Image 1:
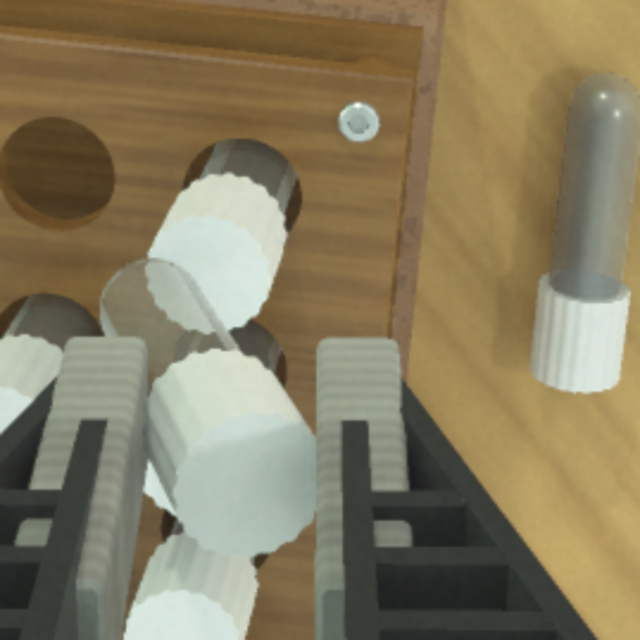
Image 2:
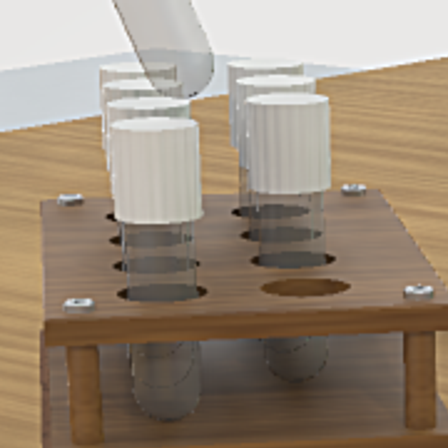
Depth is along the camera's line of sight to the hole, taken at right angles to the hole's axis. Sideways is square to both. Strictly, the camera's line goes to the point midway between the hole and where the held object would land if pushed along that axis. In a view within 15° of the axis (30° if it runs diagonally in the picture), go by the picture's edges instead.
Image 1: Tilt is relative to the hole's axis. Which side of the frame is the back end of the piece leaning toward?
Right

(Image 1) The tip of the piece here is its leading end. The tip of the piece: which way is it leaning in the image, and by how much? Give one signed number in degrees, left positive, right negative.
18°

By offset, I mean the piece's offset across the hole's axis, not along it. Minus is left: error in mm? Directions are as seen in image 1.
14.8 mm

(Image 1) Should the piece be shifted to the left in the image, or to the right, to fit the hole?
It should be shifted to the left.

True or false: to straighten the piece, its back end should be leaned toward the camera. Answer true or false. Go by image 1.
false

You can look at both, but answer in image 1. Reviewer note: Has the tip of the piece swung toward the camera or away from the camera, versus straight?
The tip has swung 12° away from the camera.

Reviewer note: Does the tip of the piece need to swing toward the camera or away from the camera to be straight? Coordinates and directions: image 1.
The tip needs to swing 12° toward the camera.
